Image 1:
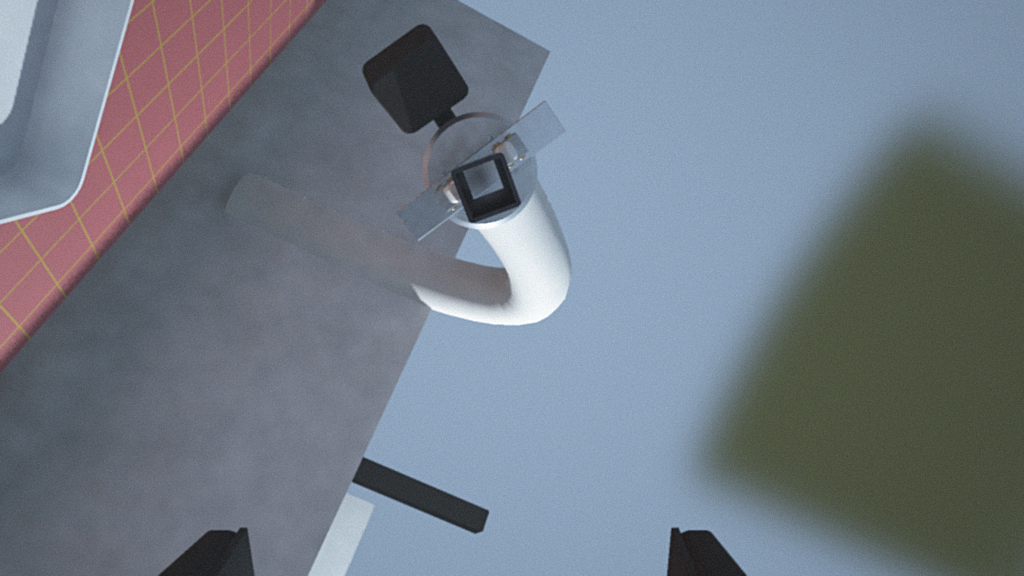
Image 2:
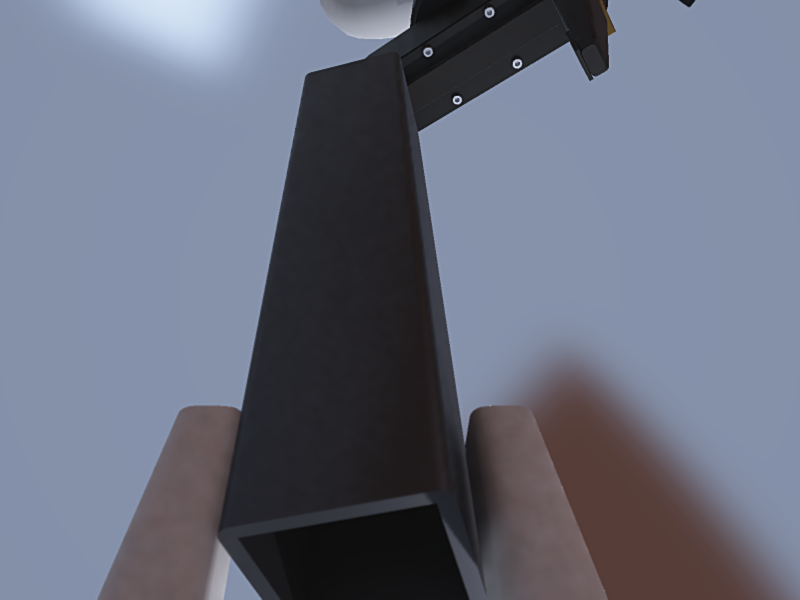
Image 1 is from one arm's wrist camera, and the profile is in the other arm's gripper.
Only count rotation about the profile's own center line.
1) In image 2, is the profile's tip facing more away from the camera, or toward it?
Away
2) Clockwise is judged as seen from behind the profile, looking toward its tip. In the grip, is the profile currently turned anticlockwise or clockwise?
Anticlockwise
